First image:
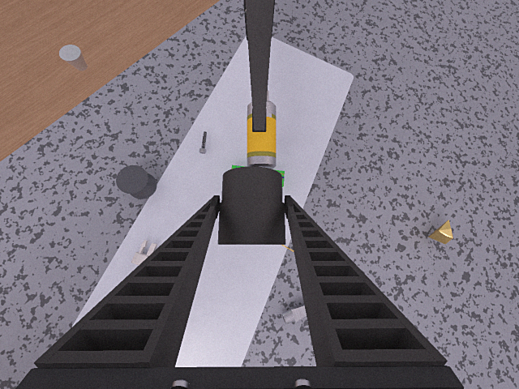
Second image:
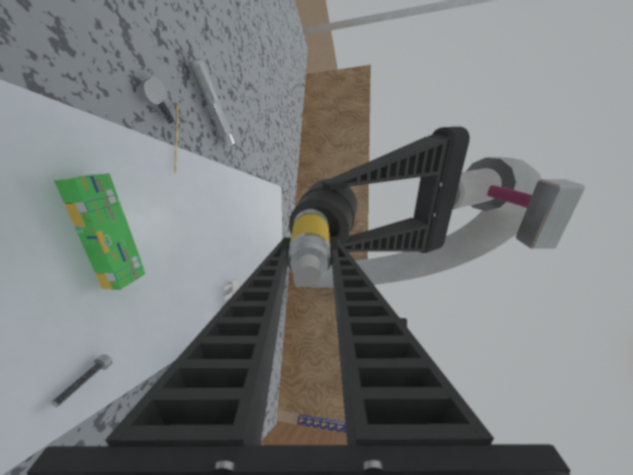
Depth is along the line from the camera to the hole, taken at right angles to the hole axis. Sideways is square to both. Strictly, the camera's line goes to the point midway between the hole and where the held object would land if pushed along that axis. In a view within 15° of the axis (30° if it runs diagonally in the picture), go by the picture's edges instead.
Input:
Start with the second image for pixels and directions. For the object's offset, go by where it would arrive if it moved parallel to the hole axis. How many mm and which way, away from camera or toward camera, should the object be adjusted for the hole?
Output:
5 mm away from the camera.
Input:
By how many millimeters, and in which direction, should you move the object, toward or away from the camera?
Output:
5 mm away from the camera
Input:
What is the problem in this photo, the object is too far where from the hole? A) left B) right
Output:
A
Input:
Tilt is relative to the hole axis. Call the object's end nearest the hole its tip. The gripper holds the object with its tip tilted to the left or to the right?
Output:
The tip is tilted to the left.
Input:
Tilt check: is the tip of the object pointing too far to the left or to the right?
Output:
left
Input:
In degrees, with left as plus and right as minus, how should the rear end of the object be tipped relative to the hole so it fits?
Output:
+12°
